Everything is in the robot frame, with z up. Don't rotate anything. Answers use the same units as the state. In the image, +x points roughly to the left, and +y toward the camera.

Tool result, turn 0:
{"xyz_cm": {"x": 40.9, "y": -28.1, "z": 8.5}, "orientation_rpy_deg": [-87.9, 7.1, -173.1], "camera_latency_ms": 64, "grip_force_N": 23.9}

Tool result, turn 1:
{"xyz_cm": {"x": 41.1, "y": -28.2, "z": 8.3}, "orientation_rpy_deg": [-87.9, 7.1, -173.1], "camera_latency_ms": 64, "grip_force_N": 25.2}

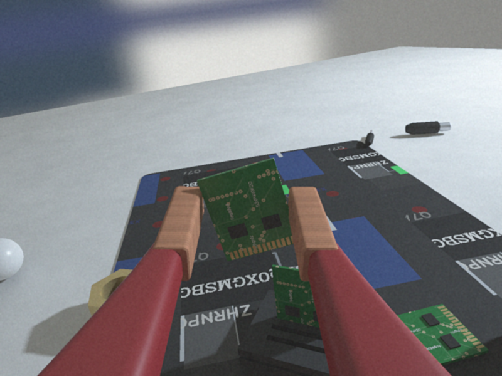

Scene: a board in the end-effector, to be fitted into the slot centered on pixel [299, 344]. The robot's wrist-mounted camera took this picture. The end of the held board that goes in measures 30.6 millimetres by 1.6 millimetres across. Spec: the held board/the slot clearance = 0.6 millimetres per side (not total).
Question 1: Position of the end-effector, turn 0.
{"x": 40.9, "y": -28.1, "z": 8.5}
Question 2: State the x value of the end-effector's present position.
41.1
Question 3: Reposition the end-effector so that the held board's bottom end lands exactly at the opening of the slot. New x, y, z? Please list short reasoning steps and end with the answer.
Now at {"x": 41.1, "y": -28.2, "z": 8.3}
Move by {"x": -1.2, "y": 0.2, "z": -5.1}
x: 41.1 - 1.2 = 39.9
y: -28.2 + 0.2 = -28.0
z: 8.3 - 5.1 = 3.2
=> {"x": 39.9, "y": -28.0, "z": 3.2}
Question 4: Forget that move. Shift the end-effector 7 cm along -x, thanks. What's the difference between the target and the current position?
{"x": -7.0, "y": 0.0, "z": 0.0}
